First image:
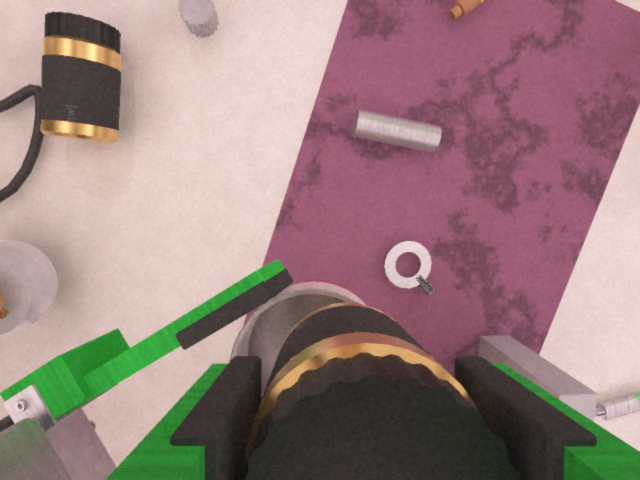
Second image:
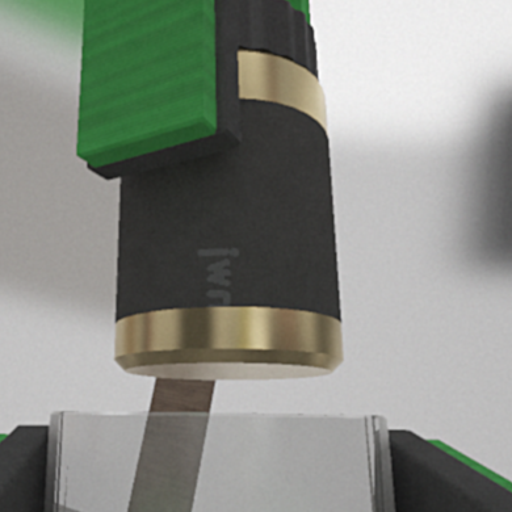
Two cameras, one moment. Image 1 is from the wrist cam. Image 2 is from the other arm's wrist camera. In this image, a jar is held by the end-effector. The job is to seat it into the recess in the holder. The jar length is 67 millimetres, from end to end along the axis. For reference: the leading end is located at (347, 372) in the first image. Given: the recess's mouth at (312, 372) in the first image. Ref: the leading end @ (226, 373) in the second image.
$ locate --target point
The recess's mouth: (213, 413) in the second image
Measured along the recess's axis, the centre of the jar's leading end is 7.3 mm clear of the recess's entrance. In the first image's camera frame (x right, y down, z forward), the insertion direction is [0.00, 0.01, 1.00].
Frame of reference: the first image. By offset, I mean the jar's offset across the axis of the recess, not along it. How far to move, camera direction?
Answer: 1.7 mm away from the camera.
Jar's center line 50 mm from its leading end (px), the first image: (366, 458)
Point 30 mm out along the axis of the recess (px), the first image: (309, 410)
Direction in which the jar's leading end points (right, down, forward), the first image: [0.00, 0.01, 1.00]
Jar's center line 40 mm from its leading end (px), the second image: (223, 173)
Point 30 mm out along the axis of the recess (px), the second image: (211, 238)
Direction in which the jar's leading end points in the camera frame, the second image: [-0.02, 0.97, -0.25]
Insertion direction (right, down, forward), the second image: [-0.01, 0.97, -0.25]
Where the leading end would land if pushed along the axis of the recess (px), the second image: (226, 413)
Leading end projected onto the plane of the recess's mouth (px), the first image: (345, 365)

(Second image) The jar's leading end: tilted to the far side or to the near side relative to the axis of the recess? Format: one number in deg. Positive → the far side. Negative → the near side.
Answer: 0

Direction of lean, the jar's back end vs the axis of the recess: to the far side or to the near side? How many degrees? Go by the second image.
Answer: 0 deg
